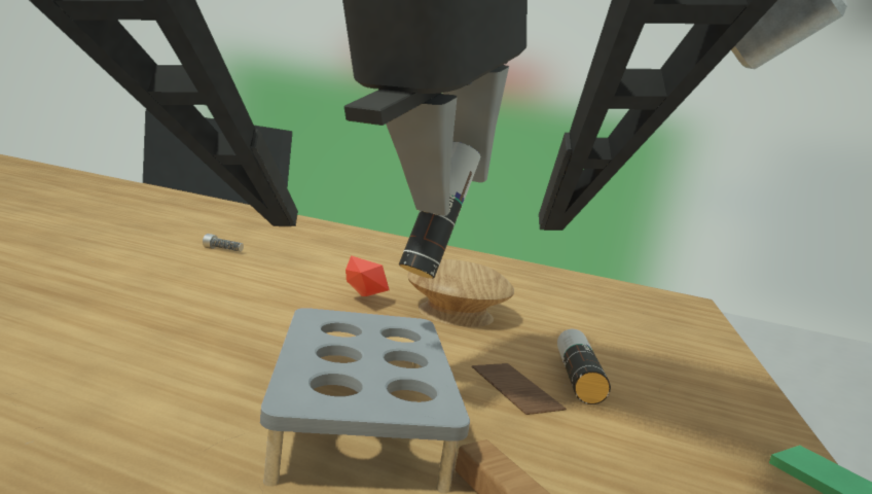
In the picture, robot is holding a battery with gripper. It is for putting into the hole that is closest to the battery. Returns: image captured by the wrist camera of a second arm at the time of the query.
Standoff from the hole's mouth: 30.3 mm
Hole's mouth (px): [401, 333]
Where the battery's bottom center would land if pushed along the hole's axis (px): [407, 332]
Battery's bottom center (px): [416, 271]
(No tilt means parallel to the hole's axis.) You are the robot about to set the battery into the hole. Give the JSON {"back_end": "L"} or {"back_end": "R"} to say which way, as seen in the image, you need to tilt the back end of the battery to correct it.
{"back_end": "L"}
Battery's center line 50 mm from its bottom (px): [452, 177]
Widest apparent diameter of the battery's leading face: 39 px
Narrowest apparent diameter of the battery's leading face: 6 px
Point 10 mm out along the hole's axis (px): [404, 314]
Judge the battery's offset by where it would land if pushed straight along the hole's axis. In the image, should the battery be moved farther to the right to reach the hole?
No
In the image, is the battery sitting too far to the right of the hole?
Yes
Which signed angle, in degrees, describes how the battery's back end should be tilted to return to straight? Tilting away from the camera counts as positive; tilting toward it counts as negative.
-22.8°
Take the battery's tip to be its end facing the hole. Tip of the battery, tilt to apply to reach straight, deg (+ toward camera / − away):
-22.8°
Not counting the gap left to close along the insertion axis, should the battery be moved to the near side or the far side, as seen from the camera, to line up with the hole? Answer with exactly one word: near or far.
near
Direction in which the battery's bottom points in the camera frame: [-0.35, 0.91, -0.21]
